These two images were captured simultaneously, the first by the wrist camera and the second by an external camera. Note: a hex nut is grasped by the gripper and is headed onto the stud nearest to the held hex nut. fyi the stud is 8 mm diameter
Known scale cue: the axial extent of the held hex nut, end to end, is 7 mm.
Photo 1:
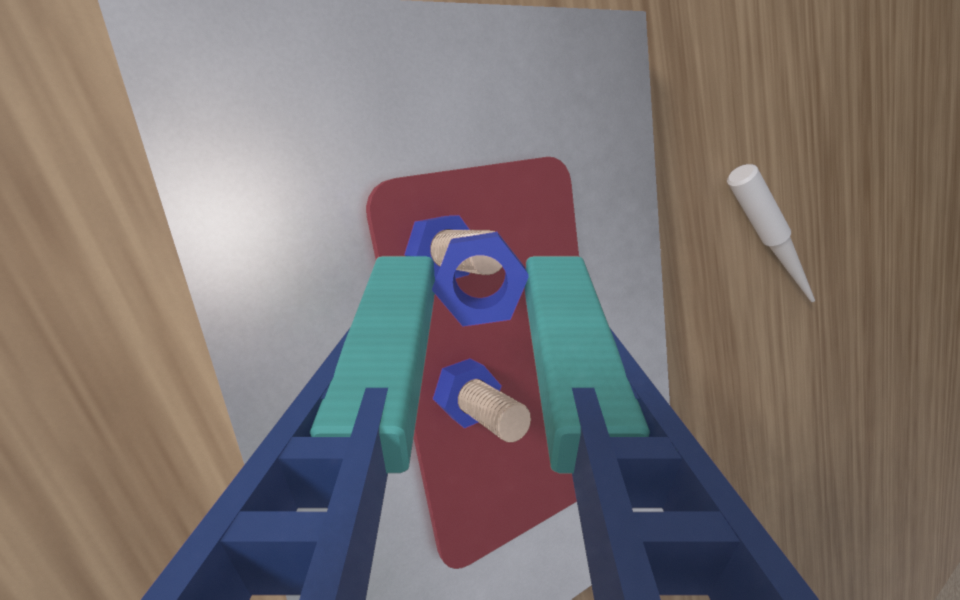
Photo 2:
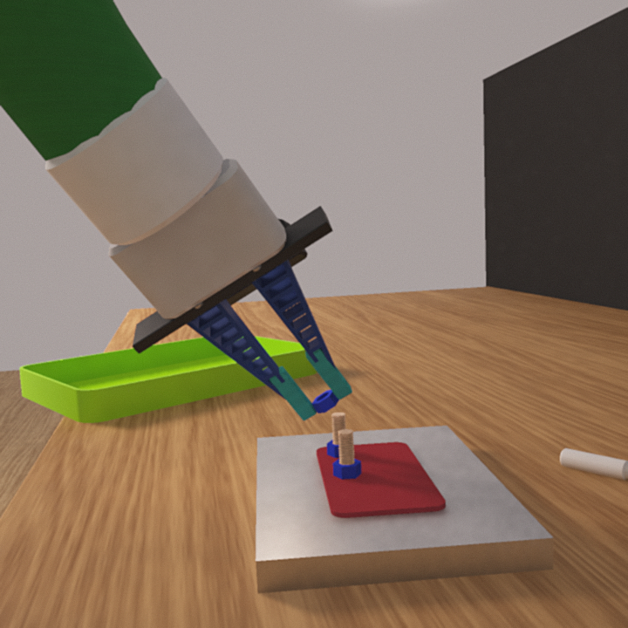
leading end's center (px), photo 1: (480, 273)
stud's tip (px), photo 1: (489, 253)
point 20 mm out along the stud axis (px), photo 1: (562, 259)
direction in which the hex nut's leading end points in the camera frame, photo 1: [0.00, -0.26, 0.97]
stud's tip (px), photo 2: (338, 414)
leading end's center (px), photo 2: (329, 406)
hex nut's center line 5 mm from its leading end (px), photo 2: (324, 399)
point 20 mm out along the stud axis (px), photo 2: (337, 379)
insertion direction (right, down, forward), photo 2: [0.04, 0.99, 0.12]
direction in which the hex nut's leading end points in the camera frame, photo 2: [0.54, 0.83, 0.16]
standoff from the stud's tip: 5 mm
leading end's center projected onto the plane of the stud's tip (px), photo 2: (329, 415)
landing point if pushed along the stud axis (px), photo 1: (465, 270)
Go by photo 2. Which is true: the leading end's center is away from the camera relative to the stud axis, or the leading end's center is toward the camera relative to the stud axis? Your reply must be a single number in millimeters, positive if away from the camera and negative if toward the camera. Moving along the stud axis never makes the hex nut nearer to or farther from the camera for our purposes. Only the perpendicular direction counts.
-3
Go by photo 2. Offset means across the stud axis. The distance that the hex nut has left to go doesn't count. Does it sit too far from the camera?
No.
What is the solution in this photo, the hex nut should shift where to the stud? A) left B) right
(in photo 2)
B
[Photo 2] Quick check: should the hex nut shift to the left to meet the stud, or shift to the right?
It should shift to the right.
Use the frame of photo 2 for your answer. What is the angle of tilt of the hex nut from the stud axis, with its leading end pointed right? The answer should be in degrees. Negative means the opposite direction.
30
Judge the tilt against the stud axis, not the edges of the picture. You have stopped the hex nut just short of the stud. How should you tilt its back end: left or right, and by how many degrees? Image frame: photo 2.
Right, 30°
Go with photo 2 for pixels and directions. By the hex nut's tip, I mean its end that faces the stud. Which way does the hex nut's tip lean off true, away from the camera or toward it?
Away
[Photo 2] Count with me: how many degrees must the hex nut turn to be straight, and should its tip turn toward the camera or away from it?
4 degrees, toward the camera.
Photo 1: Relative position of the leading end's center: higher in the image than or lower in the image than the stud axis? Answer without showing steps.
lower
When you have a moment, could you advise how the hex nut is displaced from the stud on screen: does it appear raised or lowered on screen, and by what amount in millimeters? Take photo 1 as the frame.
Lowered, 4 mm
